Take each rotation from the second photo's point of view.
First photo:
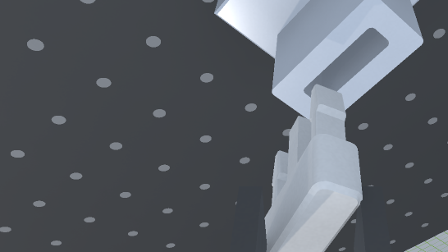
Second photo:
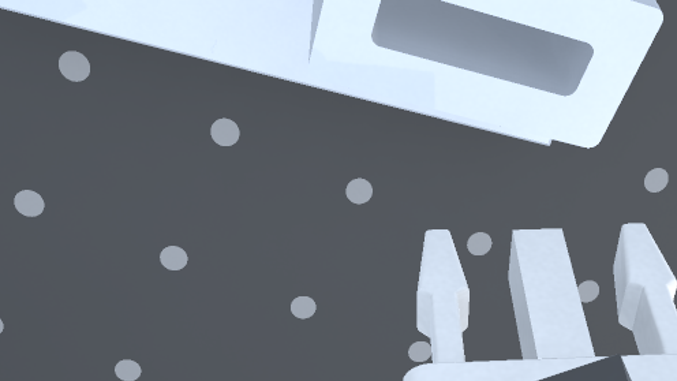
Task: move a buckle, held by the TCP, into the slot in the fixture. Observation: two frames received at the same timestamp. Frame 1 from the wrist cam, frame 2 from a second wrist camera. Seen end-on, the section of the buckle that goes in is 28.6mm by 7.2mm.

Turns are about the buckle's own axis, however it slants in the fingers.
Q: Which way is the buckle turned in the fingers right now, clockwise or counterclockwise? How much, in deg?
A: 25 degrees clockwise
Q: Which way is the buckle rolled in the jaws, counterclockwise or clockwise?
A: clockwise
